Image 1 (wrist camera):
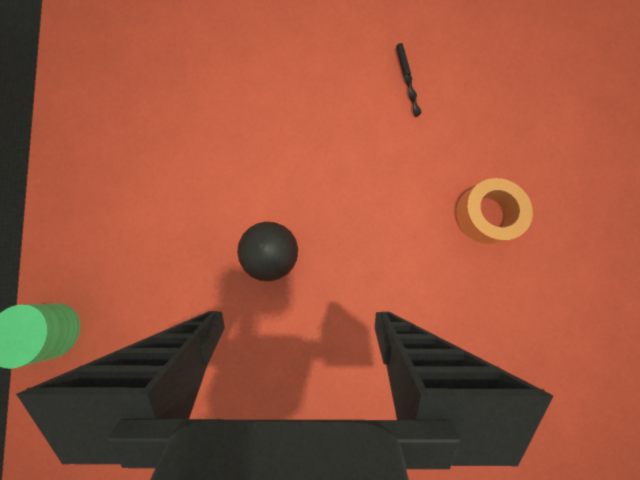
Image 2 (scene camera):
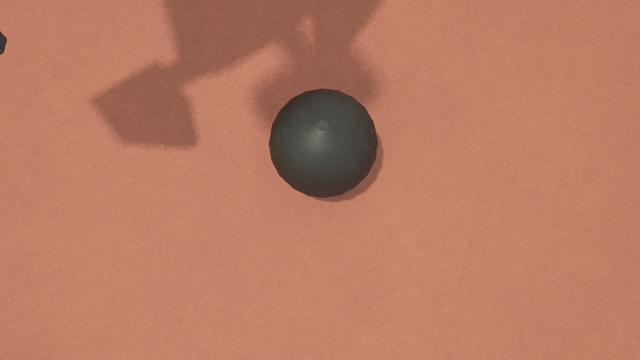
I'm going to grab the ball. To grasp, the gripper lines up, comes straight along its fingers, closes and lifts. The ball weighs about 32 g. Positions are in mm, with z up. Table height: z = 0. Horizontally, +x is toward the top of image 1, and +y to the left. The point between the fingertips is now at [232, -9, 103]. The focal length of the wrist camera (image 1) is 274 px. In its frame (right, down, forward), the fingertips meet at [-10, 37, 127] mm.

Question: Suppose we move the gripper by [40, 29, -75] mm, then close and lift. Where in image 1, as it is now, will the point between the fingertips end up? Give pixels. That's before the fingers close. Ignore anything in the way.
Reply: [269, 255]

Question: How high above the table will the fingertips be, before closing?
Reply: 28 mm

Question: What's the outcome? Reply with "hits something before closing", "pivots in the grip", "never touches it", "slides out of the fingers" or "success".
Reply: success
